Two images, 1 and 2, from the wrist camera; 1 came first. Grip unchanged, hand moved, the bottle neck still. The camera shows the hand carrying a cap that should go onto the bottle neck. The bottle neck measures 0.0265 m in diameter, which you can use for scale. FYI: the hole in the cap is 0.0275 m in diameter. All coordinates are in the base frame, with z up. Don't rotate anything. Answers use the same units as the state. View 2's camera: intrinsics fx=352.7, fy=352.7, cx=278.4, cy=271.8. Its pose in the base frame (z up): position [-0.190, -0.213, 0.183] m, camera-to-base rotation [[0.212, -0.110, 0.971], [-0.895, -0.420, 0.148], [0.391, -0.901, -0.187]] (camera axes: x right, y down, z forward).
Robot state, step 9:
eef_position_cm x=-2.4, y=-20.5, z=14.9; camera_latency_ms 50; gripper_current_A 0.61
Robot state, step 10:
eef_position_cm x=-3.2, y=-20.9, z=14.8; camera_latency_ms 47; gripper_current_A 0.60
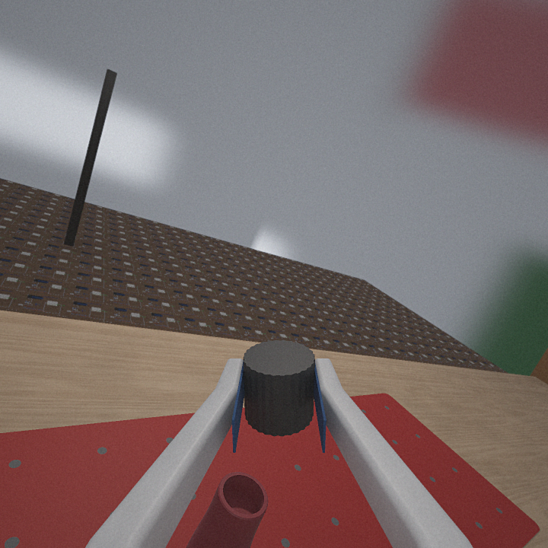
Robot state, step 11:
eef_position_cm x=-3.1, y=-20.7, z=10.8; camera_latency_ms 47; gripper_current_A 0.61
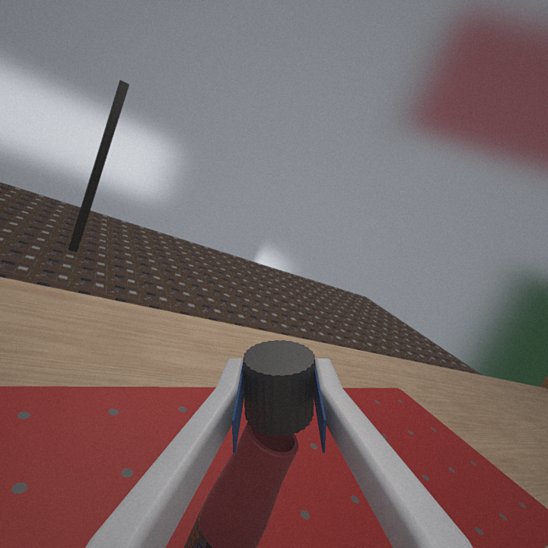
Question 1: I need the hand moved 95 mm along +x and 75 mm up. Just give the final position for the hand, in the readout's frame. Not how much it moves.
x=6.4, y=-20.7, z=18.3
